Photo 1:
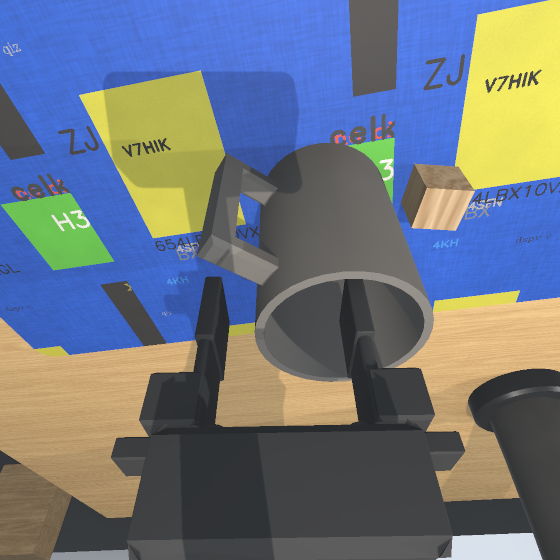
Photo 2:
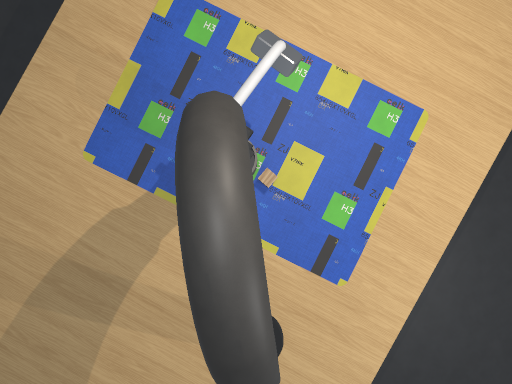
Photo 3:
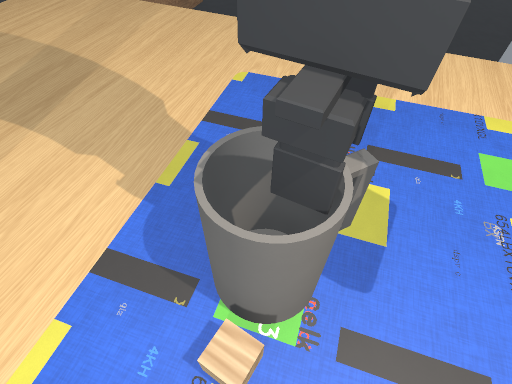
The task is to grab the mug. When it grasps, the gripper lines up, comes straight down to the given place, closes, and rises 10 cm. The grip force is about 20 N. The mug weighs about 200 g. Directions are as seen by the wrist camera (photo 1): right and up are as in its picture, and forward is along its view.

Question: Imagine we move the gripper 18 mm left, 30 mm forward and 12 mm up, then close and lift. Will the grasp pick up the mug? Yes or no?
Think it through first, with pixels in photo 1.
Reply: Open fingertips: (196, 270) and (293, 268)
Their height above the table: 58 mm
Way in: clear.
The fingers overlap it by 36 mm from their tips.
Width at the pads: 6 mm
Once gripped, the pads press on it about 10° from head-on.
Weight: about 200 g
Center of mass: (319, 243), 27 mm horizontally from the middle of where it's gripped
The pads can hold that.
Answer: Yes

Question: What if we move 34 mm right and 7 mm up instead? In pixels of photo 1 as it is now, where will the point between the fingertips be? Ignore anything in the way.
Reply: (374, 280)

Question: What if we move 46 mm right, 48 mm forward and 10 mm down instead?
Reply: (375, 314)

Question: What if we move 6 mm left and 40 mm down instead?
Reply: (267, 405)

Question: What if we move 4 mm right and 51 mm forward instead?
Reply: (290, 294)
